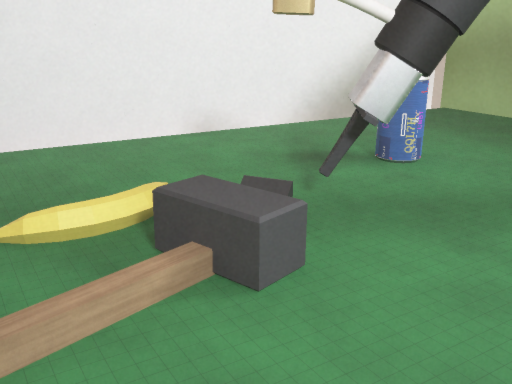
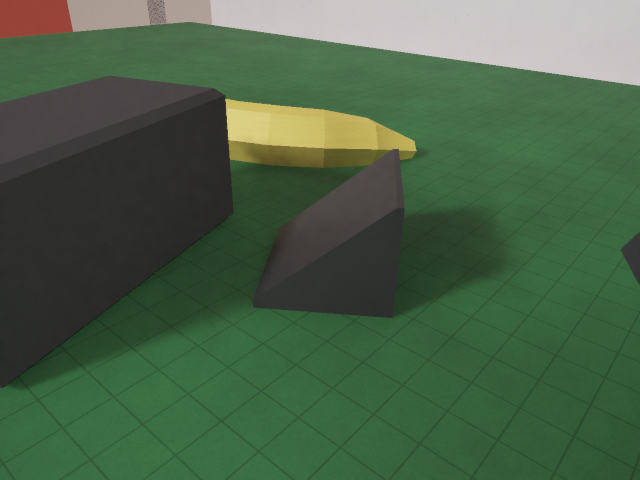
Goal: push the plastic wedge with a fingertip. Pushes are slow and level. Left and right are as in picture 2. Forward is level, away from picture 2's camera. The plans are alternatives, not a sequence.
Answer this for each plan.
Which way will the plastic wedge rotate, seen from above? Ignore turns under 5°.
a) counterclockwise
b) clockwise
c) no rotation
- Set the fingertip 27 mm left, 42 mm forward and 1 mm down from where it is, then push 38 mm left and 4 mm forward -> c
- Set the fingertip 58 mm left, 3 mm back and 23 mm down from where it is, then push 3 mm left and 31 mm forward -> a
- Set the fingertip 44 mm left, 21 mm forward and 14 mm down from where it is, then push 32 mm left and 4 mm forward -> b
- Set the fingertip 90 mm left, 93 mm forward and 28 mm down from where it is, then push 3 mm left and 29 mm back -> a
